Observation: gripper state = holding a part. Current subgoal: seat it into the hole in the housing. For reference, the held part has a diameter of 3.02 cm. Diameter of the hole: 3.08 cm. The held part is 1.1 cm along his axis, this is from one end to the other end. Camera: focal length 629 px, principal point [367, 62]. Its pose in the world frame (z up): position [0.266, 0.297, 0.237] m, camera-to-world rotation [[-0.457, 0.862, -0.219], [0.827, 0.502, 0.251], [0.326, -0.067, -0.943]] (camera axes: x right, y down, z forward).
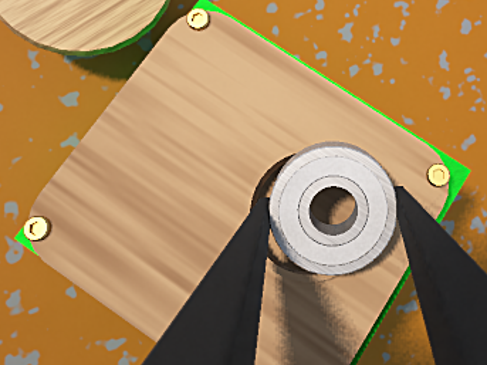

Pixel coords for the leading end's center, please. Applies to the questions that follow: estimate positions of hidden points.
[332, 201]
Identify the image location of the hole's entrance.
[310, 211]
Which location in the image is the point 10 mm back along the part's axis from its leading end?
[333, 210]
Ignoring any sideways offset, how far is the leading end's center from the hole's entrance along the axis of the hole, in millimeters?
Hard to tell from nearly end-on: roughly 2 to 19 mm. A side view would settle it.
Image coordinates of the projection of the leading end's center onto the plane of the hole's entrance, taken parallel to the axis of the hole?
[332, 202]
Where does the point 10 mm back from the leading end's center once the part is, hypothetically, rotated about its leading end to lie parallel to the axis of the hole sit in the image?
[332, 199]
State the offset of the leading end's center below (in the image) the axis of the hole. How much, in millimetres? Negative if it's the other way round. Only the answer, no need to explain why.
-2.3
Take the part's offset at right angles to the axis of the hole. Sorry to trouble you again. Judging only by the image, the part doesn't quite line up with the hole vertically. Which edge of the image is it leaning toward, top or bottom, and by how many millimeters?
Top, 2.3 mm
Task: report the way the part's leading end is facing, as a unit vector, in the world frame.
[-0.17, 0.19, -0.97]
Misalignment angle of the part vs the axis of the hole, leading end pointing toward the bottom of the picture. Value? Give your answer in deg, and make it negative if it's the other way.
-14.0
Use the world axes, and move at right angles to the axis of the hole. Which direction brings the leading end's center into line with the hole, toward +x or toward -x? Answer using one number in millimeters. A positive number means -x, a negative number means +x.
-4.5
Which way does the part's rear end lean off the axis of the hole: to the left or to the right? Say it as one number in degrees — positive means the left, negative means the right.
-1.9
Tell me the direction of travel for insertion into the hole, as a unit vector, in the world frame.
[0.03, 0.33, -0.94]
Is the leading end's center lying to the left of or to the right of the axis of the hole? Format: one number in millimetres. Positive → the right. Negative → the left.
5.5
